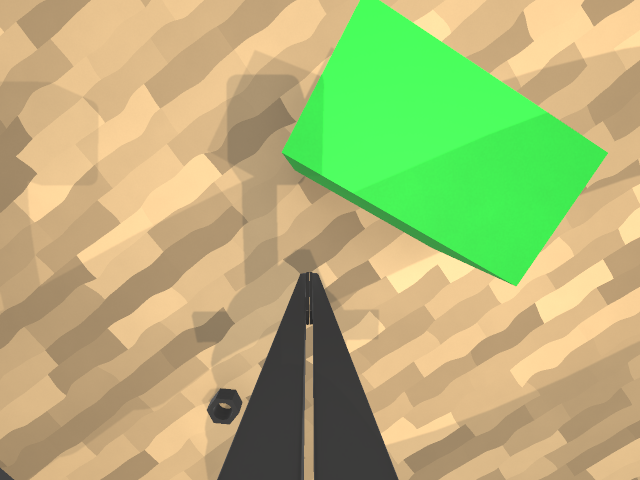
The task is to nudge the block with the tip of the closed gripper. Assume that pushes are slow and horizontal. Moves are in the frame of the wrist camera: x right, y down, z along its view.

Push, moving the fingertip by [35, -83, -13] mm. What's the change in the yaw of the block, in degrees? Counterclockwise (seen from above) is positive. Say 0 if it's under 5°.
-41
